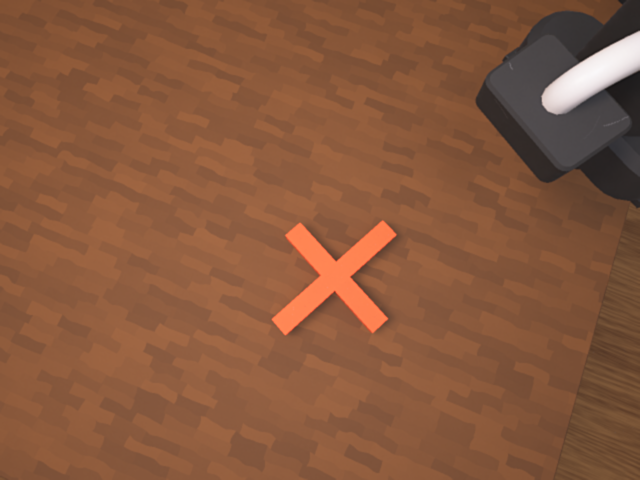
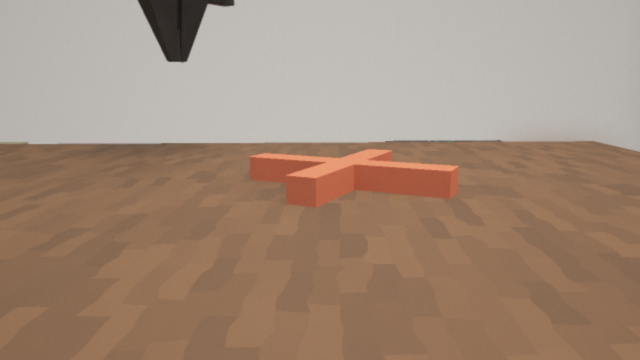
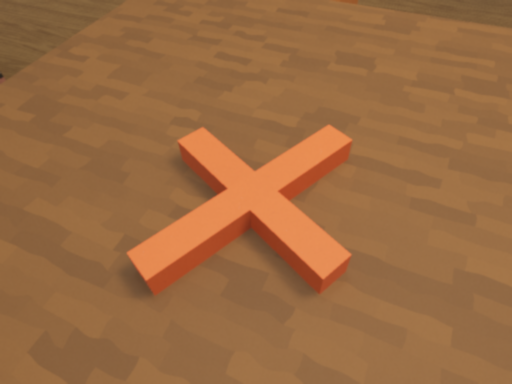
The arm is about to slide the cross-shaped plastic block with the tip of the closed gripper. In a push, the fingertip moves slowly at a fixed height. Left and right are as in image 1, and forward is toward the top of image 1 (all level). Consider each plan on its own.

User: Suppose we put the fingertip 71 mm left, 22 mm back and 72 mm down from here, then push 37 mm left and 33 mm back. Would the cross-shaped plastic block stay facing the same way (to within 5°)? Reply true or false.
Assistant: true

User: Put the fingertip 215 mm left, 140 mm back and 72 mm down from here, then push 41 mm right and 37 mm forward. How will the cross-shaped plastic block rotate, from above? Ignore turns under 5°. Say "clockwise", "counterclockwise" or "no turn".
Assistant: no turn

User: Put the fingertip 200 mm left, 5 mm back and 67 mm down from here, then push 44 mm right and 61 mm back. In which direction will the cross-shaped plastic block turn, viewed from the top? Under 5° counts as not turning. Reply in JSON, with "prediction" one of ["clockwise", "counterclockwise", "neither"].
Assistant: {"prediction": "neither"}

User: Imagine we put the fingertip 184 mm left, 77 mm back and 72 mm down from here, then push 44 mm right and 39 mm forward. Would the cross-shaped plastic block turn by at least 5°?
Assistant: Yes.

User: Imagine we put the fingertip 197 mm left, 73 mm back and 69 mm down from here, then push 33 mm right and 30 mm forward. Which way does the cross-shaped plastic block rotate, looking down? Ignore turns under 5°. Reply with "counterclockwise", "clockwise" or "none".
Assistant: clockwise

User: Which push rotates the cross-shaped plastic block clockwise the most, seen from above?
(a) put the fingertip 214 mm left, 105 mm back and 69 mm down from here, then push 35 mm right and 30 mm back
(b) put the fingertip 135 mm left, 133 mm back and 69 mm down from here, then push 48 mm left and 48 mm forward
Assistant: (b)

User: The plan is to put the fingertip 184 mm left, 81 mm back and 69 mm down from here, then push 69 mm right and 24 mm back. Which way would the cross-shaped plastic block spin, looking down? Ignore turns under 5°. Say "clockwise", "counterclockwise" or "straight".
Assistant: counterclockwise

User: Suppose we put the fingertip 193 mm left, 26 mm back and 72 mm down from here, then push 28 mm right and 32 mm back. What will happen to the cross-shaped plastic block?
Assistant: It slides along with almost no turn.

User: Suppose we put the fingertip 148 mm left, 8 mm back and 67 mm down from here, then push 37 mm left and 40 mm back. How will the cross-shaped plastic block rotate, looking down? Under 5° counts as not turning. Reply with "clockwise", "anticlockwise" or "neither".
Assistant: anticlockwise

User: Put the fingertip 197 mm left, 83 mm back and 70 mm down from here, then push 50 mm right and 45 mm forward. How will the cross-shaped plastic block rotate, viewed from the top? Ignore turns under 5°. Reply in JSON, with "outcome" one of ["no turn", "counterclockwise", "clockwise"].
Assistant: {"outcome": "clockwise"}
